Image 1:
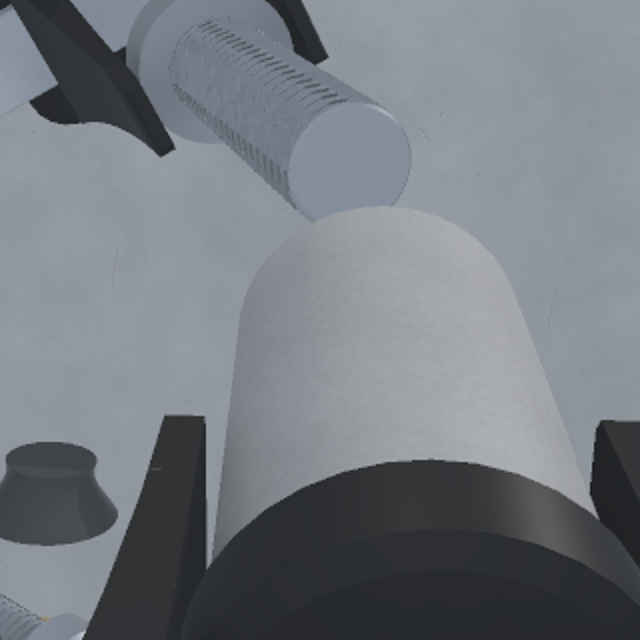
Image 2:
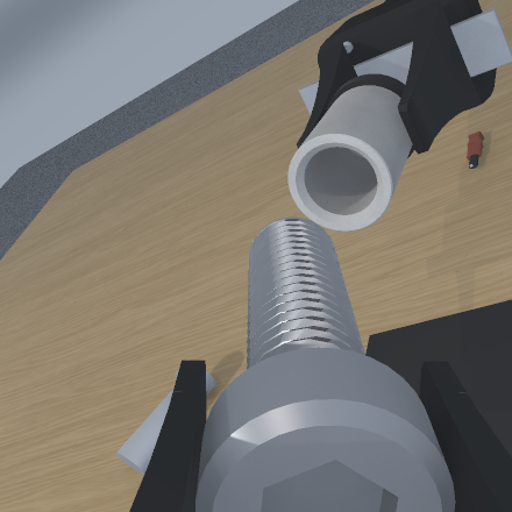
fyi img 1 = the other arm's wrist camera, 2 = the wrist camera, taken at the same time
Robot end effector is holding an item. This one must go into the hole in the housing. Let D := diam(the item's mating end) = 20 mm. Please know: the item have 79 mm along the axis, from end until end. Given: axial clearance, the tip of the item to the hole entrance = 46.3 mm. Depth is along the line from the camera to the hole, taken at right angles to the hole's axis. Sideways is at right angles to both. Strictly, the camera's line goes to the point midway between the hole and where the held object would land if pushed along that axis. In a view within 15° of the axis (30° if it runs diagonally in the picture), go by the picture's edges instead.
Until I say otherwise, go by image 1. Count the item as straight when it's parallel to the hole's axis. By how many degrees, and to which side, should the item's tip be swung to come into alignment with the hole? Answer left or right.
20.9 degrees, left

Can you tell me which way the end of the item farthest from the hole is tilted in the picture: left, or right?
Left

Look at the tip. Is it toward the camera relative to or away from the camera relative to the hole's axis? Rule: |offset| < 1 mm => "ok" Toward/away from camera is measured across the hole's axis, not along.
toward

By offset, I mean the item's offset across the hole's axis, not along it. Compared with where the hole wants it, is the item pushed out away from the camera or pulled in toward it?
Pulled in

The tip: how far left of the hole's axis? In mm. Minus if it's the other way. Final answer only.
1.0

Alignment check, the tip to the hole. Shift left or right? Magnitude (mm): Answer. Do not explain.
1.0 mm right
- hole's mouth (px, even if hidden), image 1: (379, 336)
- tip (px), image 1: (352, 168)
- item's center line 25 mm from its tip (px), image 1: (292, 122)
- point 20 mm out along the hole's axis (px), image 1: (370, 259)
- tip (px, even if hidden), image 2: (292, 256)
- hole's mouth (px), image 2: (338, 184)
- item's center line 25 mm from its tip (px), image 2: (298, 308)
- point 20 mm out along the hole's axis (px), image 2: (320, 215)
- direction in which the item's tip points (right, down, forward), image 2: [0.00, -0.29, 0.96]
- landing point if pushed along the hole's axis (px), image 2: (339, 175)
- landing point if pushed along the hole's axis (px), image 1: (367, 314)
